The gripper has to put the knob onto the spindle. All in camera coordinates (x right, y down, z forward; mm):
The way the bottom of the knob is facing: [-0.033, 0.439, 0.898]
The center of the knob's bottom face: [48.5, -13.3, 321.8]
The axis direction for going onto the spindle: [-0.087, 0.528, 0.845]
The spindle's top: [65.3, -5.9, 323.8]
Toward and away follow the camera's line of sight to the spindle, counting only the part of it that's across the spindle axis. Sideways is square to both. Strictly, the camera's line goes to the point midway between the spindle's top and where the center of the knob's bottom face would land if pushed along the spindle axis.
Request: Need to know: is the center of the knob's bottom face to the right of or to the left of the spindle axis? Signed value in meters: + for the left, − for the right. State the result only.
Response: 0.0179
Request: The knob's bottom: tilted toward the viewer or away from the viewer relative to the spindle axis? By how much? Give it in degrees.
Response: 7 degrees away
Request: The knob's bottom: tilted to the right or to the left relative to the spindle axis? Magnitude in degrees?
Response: 0 degrees
